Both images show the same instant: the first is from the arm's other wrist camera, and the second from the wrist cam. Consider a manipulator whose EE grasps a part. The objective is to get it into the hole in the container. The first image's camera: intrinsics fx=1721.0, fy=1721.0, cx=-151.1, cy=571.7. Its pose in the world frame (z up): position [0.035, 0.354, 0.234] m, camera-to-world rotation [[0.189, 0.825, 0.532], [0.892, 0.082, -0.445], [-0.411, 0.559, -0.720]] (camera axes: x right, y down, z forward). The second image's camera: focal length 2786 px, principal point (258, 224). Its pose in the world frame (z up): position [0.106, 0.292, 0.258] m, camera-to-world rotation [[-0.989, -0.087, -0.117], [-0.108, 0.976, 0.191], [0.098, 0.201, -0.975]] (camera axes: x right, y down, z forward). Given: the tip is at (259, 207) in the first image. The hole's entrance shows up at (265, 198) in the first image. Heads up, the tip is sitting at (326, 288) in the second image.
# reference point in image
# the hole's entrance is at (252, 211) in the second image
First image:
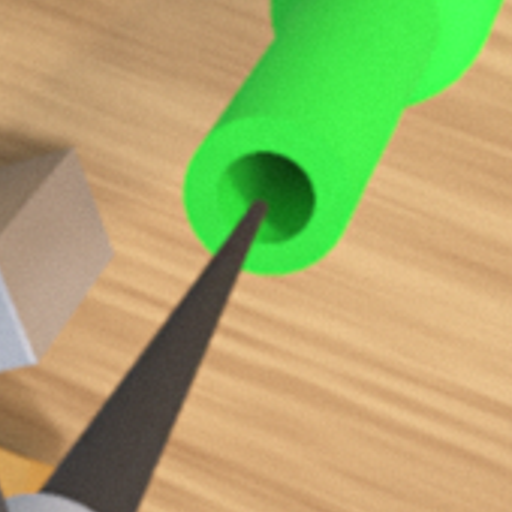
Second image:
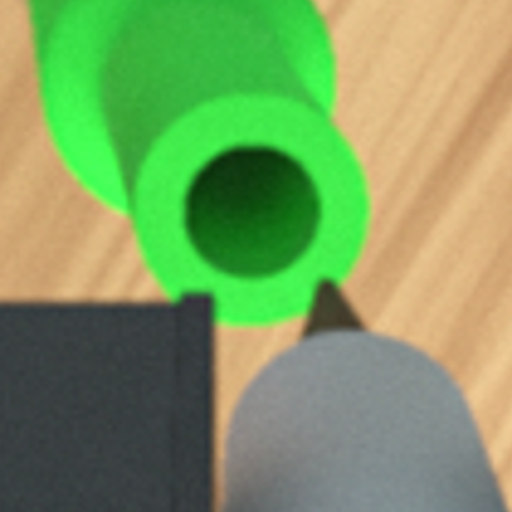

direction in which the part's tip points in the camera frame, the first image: [0.44, -0.64, 0.63]
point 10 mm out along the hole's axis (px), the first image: (233, 252)
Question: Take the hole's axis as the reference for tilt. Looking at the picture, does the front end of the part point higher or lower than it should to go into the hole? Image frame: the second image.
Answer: lower
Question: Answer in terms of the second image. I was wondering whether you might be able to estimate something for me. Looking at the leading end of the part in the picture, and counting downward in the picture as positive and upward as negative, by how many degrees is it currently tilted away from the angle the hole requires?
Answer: +4°
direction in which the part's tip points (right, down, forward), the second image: [0.00, -0.13, 0.99]
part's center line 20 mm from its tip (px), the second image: (337, 357)
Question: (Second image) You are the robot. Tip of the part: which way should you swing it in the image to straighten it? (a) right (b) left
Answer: b
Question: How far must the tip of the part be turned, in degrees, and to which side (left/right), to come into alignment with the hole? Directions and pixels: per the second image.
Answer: 6 degrees, left
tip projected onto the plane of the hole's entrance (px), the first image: (288, 157)
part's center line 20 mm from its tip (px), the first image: (170, 360)
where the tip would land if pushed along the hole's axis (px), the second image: (306, 251)
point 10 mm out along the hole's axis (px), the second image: (270, 249)
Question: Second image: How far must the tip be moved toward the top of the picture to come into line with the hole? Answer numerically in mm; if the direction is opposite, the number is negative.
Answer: 2.3
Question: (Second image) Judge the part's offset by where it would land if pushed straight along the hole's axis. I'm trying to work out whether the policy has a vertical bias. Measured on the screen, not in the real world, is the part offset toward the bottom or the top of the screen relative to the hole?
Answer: Bottom
